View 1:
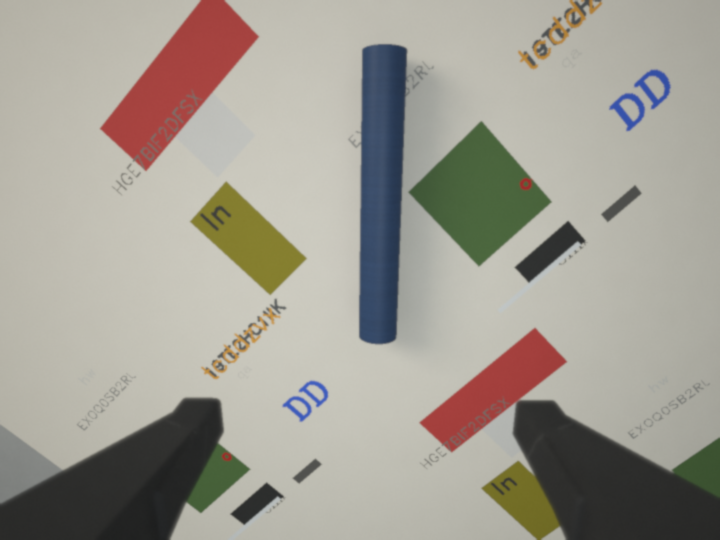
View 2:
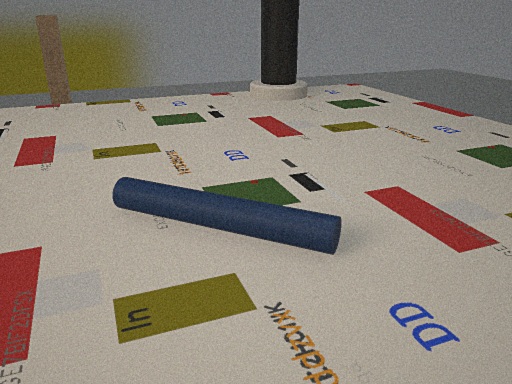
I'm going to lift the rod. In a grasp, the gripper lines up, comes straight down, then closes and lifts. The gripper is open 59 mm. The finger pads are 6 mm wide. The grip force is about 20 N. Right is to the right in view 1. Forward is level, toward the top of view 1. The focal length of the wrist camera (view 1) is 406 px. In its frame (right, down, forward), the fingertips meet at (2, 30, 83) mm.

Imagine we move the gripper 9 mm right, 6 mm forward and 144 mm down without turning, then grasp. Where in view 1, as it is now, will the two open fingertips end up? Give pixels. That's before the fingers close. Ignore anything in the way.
(328, 247) and (438, 247)

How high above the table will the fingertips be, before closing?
12 mm

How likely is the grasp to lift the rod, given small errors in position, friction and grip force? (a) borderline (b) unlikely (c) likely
a

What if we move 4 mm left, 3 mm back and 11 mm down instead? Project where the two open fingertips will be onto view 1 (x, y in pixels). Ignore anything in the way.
(223, 400) and (477, 402)

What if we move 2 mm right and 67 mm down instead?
(293, 304) and (455, 305)

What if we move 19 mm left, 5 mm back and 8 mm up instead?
(110, 464) and (423, 467)
